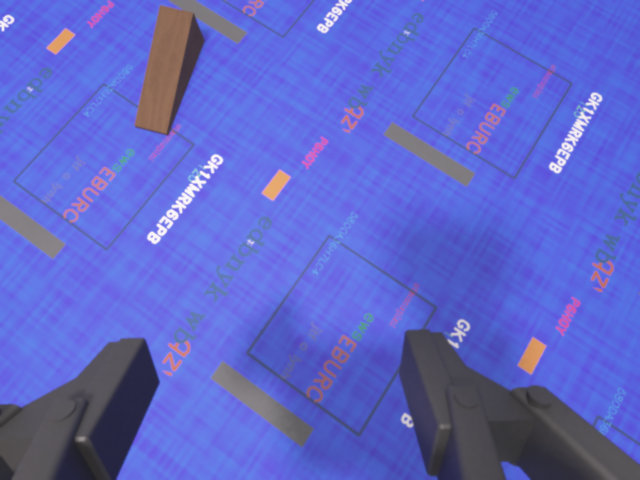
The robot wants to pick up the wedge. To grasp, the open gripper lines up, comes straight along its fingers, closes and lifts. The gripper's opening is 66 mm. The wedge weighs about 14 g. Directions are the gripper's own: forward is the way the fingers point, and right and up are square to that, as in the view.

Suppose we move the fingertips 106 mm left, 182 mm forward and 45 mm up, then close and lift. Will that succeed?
No.

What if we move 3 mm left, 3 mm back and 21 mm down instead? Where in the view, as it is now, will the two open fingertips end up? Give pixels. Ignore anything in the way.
(157, 422) and (387, 414)

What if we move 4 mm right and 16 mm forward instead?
(187, 318) and (400, 312)
